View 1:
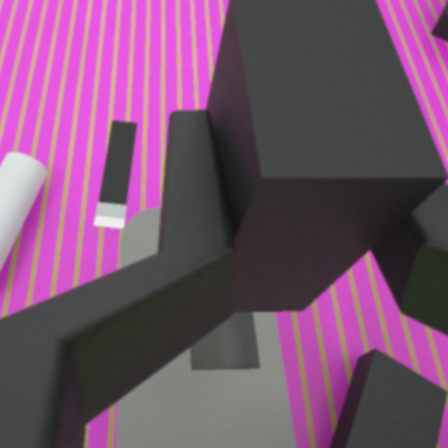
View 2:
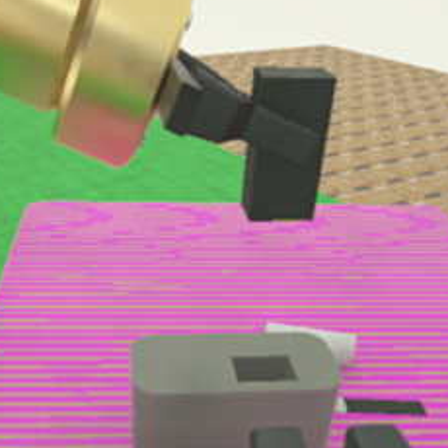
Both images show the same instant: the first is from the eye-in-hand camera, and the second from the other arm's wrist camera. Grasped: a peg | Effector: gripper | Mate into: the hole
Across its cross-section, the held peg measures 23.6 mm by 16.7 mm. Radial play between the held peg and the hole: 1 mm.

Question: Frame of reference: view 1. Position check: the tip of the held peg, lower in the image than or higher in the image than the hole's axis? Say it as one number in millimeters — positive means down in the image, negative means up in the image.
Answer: 2
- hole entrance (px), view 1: (221, 317)
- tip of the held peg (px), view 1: (242, 239)
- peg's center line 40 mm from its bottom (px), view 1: (306, 111)
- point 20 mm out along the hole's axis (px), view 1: (232, 298)
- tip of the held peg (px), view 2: (276, 212)
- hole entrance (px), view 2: (263, 368)
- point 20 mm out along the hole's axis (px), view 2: (269, 328)
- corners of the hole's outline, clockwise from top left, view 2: (230, 356), (288, 355), (298, 380), (237, 382)
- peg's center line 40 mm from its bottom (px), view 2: (291, 95)
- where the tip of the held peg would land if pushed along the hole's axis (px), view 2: (256, 360)
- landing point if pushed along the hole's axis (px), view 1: (199, 325)
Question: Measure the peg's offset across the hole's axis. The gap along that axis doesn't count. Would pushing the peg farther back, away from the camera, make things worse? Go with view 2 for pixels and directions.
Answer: Yes
